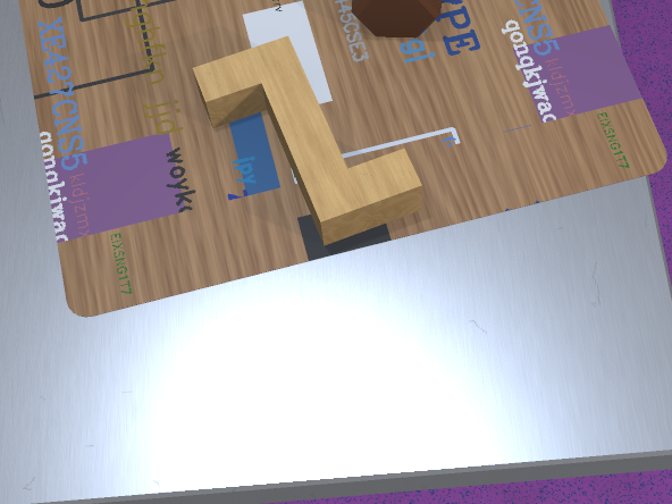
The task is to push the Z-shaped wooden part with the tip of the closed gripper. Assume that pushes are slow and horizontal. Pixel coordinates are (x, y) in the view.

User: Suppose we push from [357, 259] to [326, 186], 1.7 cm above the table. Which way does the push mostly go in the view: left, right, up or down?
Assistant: up

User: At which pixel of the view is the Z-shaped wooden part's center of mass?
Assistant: [305, 138]

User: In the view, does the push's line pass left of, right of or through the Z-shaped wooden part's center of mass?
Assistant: Through it

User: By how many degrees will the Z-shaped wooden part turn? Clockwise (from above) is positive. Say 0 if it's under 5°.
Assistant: 0
